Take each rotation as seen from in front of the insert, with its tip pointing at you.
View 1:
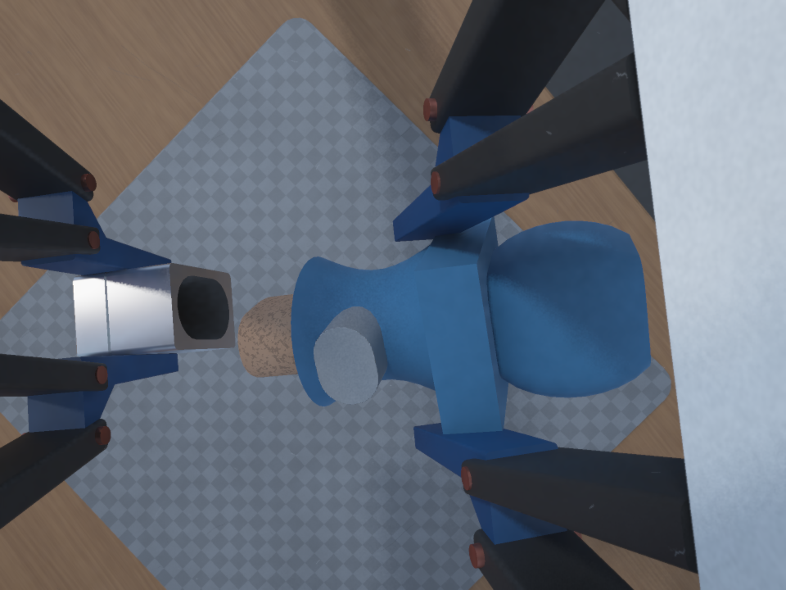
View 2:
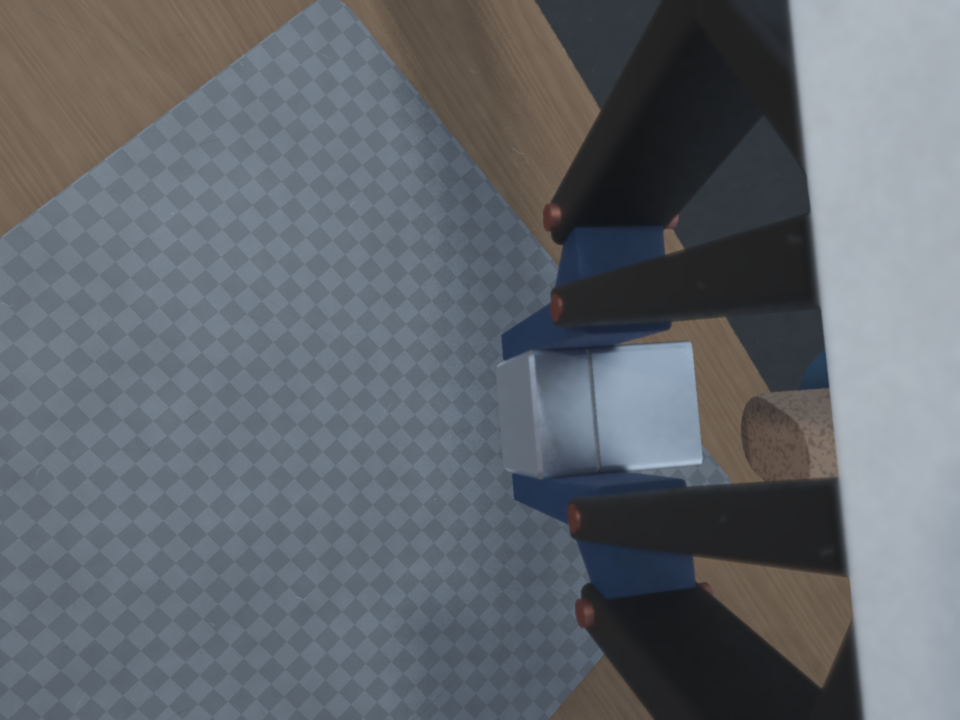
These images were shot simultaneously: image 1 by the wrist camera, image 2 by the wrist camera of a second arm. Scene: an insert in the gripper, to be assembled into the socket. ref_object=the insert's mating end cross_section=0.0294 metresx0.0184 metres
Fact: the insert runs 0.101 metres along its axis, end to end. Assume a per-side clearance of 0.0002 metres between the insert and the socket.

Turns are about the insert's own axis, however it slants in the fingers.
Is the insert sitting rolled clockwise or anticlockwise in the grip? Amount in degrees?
Clockwise, 20°
